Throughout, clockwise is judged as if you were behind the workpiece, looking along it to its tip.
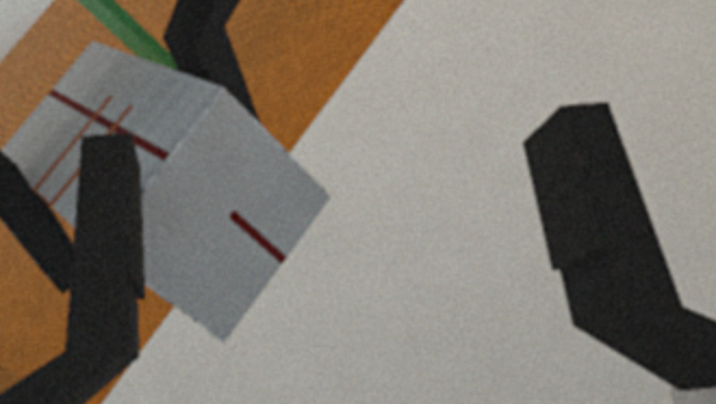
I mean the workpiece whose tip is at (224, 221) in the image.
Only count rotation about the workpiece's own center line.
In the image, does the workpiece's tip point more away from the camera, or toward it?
toward
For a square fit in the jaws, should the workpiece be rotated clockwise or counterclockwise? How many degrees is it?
counterclockwise, 18°
